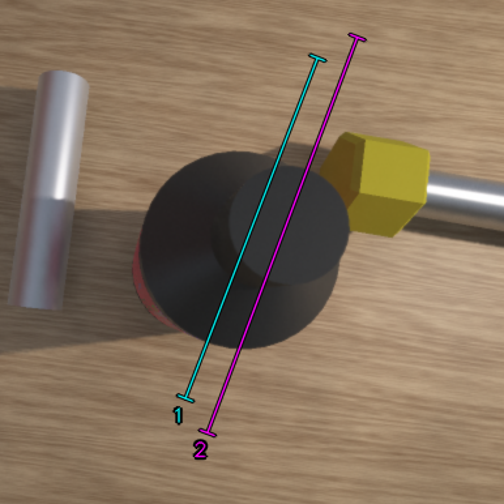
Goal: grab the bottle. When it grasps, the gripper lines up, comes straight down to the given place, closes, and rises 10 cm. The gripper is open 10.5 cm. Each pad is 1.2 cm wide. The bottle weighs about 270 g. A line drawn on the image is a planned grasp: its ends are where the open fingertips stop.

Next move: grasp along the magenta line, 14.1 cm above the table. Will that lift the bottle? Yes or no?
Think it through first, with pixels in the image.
Open fingertips: (207, 432) and (357, 37)
Way in: clear.
The fingers overlap it by 0.5 cm from their tips.
Width at the pads: 2.7 cm
Once gripped, the pads press on it head-on.
Weight: about 270 g
Center of mass: (213, 260), 0.1 cm horizontally from the middle of where it's gripped
The pads can hold that.
Answer: Yes
